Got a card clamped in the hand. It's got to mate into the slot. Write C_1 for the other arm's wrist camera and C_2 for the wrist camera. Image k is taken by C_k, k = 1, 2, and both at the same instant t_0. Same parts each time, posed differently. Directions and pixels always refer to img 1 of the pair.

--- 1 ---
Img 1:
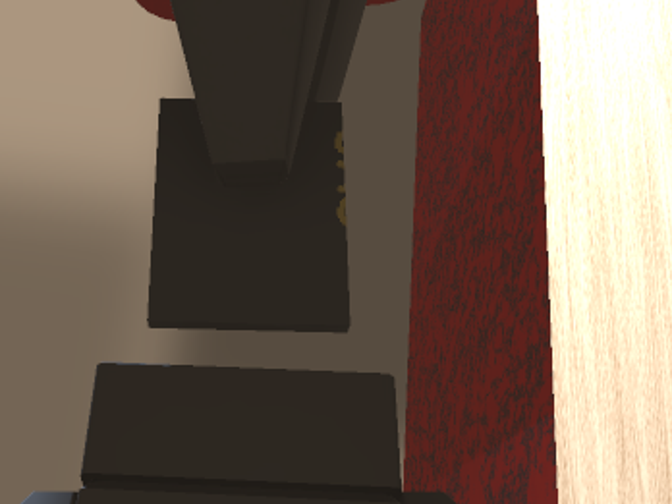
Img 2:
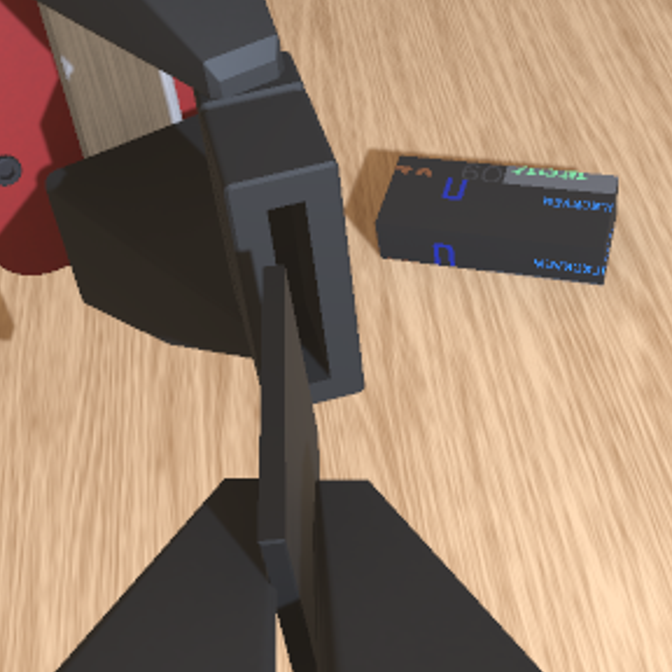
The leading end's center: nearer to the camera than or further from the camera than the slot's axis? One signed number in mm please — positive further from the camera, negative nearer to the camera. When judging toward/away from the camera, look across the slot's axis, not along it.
-2.6

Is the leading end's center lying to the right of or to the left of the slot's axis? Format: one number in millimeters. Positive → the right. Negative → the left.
+0.2

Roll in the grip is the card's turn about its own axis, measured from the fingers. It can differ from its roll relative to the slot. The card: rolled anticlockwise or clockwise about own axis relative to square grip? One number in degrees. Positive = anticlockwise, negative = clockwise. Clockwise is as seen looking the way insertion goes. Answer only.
+10
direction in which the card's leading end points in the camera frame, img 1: [-0.03, 0.90, -0.43]
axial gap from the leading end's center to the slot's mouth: 7.2 mm

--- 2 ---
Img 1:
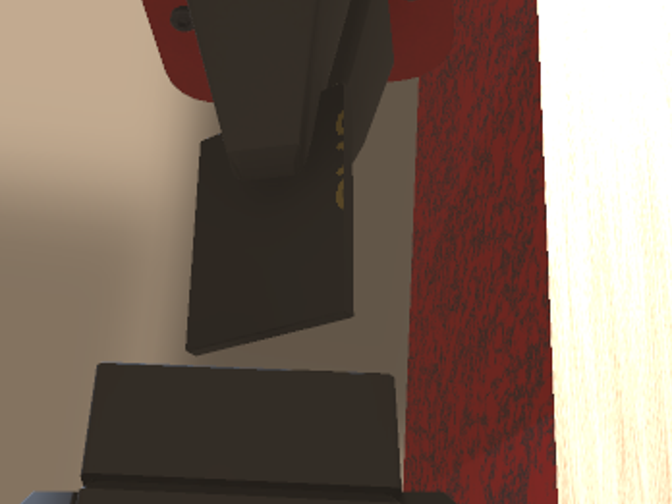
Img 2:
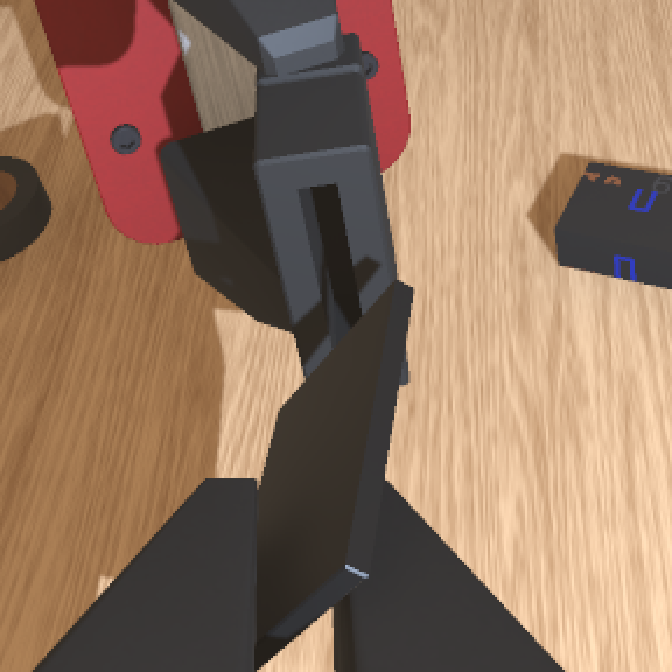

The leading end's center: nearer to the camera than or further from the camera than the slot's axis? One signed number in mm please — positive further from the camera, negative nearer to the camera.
-0.1

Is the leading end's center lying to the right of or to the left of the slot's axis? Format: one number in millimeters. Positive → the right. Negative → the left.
+2.3

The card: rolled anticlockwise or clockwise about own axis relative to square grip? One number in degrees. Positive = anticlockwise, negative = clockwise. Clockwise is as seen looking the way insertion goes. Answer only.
-27
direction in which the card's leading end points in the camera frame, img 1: [-0.06, 0.90, -0.44]
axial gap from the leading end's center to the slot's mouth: 7.8 mm

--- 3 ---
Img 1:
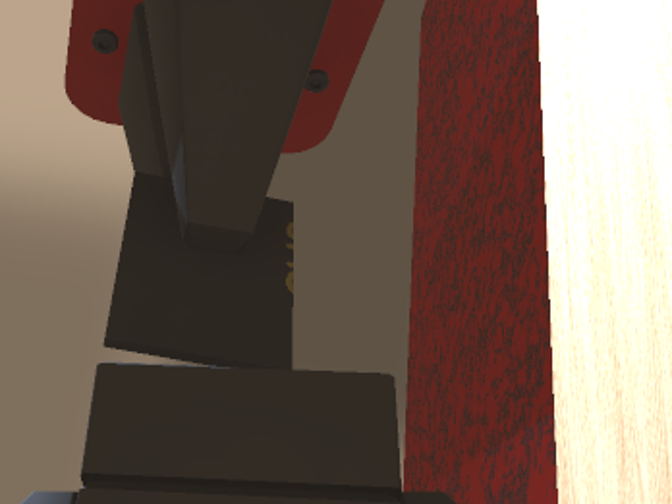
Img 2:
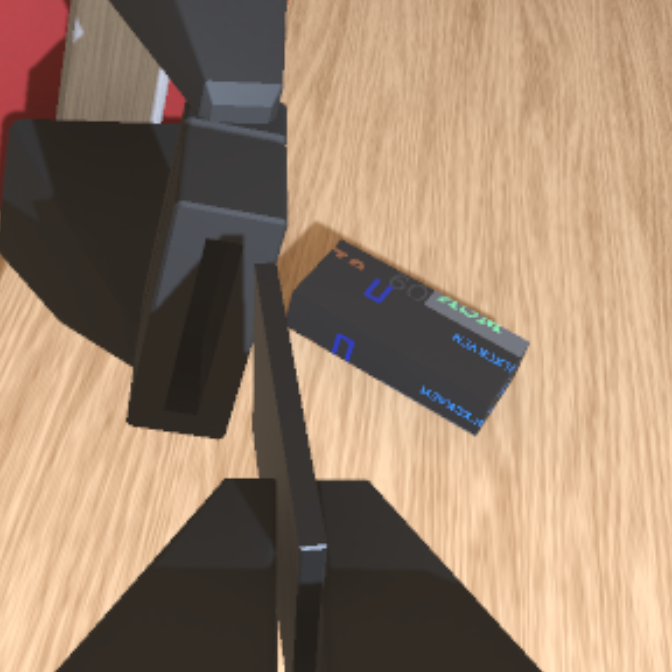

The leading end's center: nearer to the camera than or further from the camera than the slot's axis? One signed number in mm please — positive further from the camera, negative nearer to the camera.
+5.8

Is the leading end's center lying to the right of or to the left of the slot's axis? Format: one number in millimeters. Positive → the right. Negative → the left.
-5.8

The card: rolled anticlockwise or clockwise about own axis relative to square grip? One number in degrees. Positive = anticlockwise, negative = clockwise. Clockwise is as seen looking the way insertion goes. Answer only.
0
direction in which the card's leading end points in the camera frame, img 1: [-0.06, 0.71, -0.70]
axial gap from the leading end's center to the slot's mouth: 7.6 mm
